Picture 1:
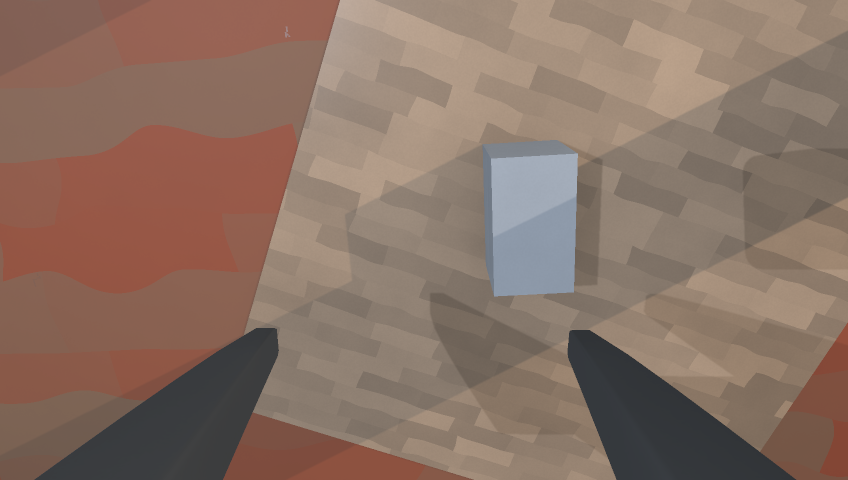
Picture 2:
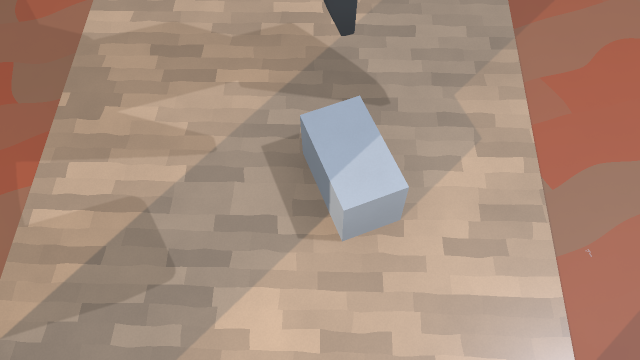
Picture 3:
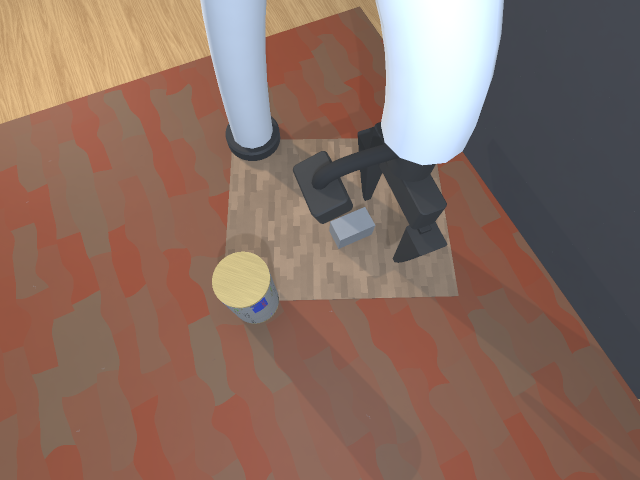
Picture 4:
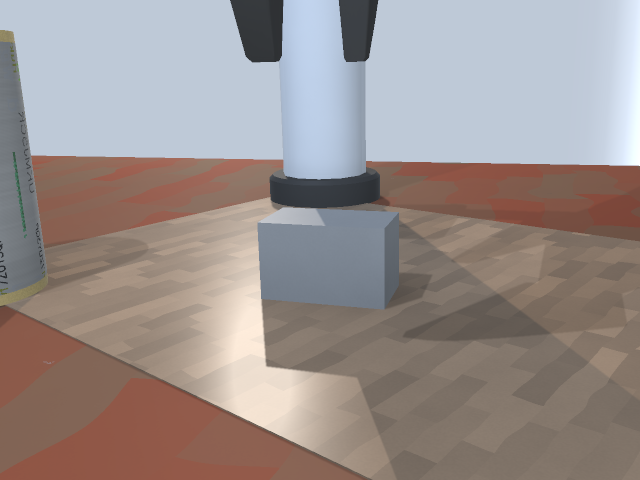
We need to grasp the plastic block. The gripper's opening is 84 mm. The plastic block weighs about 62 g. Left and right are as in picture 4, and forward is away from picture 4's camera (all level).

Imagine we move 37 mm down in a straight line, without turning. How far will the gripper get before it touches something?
All the way
